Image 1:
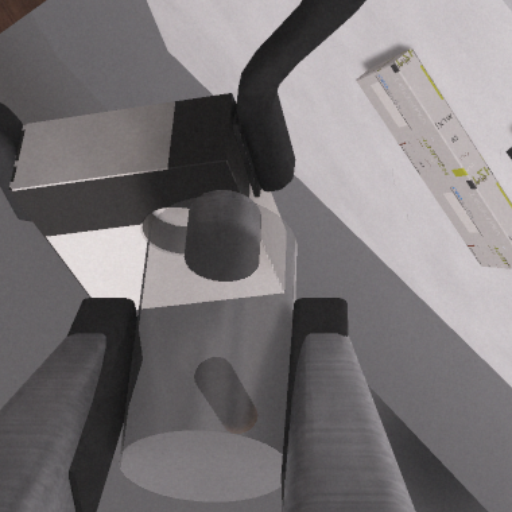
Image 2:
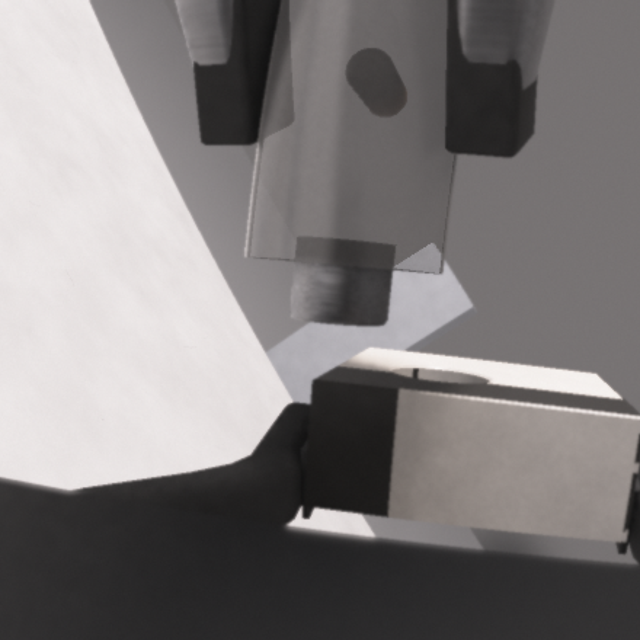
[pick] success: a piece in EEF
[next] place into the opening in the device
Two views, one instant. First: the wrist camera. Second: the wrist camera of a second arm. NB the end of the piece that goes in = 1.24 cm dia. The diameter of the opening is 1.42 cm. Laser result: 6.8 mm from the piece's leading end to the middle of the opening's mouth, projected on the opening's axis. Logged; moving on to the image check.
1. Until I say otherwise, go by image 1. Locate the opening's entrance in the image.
(180, 232)

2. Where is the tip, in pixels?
(225, 213)

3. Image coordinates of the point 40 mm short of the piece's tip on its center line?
(209, 419)

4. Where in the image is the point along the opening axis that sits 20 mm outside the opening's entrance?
(171, 322)

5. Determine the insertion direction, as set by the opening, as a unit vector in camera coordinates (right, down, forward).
[0.00, -0.86, 0.50]

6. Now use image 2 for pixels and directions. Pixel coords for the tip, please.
(338, 320)

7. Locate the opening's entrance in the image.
(441, 373)

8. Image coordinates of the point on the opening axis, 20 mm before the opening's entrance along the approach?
(457, 232)

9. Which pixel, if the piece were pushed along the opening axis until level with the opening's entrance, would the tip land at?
(333, 374)

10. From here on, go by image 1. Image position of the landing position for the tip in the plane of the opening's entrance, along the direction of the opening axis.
(227, 182)

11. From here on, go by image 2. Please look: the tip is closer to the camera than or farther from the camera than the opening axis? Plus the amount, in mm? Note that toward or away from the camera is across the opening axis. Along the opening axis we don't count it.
Closer, 10.1 mm

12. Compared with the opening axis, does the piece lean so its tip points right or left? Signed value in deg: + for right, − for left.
0

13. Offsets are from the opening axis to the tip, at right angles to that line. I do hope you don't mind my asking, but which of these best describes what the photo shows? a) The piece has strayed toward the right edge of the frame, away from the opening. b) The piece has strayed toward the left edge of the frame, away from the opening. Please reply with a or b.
b
